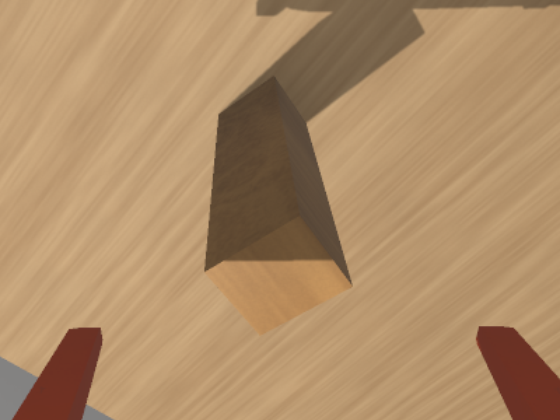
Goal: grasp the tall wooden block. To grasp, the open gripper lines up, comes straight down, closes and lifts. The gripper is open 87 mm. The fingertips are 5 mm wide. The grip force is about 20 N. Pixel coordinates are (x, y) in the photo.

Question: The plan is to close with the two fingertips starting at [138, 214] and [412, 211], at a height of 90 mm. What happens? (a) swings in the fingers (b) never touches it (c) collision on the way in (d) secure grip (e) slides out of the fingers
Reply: d
